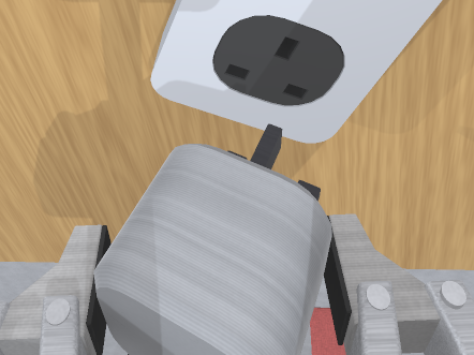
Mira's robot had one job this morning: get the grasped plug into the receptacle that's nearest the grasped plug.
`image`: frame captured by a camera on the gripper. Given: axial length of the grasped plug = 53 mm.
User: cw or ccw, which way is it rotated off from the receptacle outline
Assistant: ccw

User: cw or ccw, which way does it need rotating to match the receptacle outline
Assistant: cw

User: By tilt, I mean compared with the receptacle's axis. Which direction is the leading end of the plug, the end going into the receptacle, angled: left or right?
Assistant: right

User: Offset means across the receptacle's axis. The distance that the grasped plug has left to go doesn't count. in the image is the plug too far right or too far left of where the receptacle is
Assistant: too far left

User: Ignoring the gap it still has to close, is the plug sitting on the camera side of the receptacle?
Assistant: Yes
